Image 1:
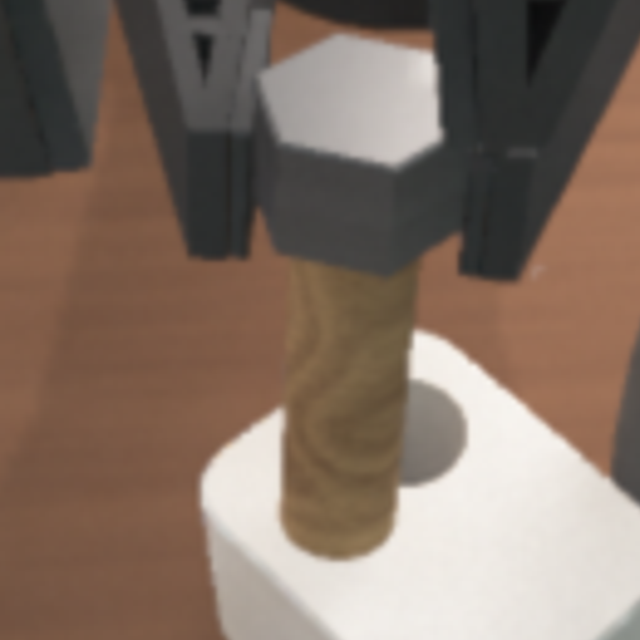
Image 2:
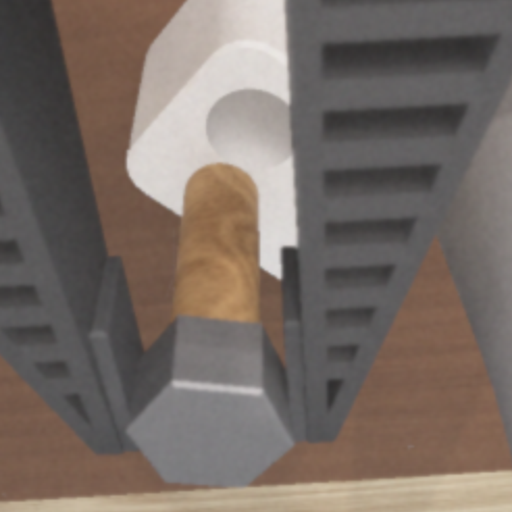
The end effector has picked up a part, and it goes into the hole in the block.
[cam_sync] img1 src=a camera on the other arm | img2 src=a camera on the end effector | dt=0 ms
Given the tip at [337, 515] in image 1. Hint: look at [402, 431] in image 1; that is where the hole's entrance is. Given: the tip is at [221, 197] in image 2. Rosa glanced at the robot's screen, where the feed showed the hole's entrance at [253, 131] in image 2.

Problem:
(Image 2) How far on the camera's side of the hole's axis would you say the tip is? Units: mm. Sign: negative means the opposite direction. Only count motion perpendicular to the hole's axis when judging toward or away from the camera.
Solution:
-14

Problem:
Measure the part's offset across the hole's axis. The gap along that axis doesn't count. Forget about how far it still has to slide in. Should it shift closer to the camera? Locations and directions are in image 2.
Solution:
Yes

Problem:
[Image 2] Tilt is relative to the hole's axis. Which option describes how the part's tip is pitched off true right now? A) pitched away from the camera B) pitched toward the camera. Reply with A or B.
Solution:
A

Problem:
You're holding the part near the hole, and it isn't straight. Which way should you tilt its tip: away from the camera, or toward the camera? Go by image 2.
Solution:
toward

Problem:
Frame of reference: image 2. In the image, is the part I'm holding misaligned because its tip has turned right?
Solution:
No

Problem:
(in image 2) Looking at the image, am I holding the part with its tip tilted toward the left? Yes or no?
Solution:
Yes
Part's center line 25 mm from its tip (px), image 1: [347, 367]
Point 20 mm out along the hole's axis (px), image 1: [401, 336]
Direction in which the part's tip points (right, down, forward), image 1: [-0.09, 0.77, 0.63]
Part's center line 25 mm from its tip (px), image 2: [218, 276]
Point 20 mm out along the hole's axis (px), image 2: [247, 210]
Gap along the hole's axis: 1 mm
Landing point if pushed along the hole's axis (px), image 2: [222, 192]
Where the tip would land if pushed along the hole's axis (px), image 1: [338, 521]

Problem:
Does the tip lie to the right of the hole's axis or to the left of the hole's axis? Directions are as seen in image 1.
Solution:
Left

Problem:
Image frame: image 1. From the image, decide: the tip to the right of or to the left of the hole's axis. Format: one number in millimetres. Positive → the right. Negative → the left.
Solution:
-8
